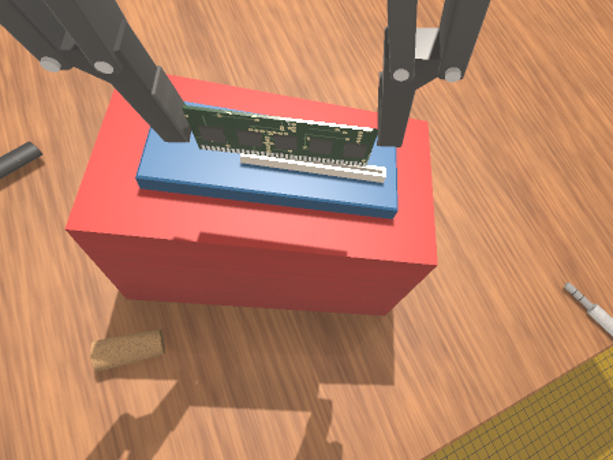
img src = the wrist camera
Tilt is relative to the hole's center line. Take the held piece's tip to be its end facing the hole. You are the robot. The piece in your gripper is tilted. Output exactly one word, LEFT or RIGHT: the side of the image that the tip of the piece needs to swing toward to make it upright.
LEFT
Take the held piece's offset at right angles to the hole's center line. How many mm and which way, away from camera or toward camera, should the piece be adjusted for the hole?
20.8 mm away from the camera.
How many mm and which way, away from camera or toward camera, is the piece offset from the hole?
20.8 mm toward the camera.
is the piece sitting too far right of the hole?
no
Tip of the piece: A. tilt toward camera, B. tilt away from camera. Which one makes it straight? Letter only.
A
